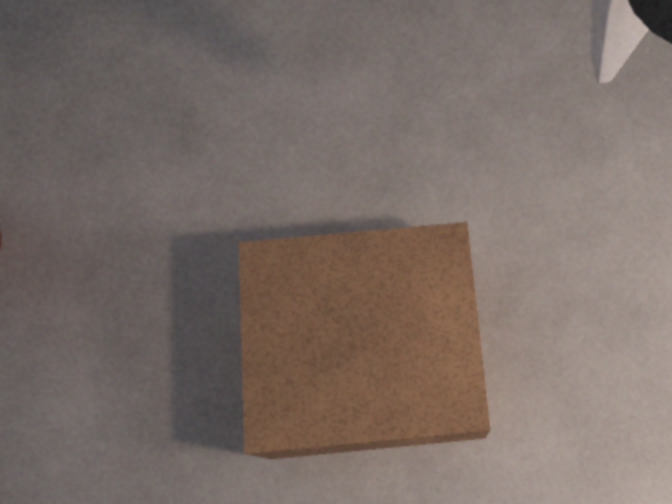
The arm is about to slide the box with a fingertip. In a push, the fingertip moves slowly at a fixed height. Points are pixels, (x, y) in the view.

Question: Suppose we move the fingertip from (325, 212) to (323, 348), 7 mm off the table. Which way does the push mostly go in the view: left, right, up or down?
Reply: down

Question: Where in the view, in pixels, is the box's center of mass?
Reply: (366, 343)

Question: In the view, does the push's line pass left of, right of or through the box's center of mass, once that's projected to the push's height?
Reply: Left of it

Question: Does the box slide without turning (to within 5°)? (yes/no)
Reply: no
